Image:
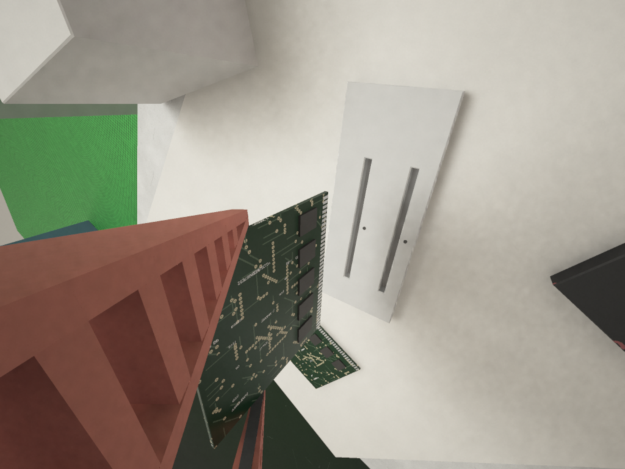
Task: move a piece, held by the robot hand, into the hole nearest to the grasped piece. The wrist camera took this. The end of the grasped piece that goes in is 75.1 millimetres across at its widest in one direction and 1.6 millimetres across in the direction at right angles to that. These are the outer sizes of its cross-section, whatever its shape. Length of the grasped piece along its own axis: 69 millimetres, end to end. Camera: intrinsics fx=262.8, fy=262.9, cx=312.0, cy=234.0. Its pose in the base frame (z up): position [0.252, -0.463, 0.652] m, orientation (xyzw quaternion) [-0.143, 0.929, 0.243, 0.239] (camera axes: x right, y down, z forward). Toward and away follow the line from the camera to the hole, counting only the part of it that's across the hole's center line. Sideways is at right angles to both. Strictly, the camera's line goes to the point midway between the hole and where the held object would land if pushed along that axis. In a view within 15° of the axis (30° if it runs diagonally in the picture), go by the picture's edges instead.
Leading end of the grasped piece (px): (322, 266)
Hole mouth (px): (356, 225)
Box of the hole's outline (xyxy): [343, 158, 371, 278]
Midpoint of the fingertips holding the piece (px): (252, 320)
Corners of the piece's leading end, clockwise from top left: (325, 194), (328, 195), (320, 323), (317, 321)
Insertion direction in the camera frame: [0.51, -0.38, 0.77]
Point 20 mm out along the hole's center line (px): (341, 239)
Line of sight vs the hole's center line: 31°
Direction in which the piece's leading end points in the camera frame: [0.55, -0.36, 0.75]
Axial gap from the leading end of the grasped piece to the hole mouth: 39.8 mm
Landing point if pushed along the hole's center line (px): (354, 235)
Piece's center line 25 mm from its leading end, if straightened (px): (292, 296)

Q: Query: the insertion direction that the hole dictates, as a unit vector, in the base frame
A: [0.00, 0.00, -1.00]

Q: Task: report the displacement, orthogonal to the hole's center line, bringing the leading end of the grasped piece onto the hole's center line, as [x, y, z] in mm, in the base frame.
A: [0.8, -6.2, 0.0]

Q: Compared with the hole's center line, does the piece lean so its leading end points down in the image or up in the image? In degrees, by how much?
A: 3° down

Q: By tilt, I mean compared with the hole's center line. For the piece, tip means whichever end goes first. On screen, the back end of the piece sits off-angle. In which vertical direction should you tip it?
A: Down

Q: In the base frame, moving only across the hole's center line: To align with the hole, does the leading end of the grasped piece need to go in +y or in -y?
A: -y

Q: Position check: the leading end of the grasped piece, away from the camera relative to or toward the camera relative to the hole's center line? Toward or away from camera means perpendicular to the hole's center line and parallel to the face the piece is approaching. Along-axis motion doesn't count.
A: Away

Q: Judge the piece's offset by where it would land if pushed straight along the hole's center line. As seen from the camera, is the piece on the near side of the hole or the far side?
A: far

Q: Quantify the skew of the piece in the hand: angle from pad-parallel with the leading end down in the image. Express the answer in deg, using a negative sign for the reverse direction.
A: 1

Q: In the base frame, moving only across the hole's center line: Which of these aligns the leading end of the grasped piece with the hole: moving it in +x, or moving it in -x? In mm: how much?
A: 0.8 mm +x

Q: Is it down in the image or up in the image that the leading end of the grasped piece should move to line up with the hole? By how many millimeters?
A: 3.5 mm up

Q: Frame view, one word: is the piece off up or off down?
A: down

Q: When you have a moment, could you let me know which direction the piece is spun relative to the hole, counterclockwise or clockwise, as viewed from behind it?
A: Counterclockwise

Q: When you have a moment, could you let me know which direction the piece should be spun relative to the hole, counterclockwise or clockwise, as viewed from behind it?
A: Clockwise

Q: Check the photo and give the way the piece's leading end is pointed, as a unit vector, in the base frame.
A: [-0.05, 0.01, -1.00]

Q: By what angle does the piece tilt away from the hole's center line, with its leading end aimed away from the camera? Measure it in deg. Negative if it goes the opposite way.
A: -1
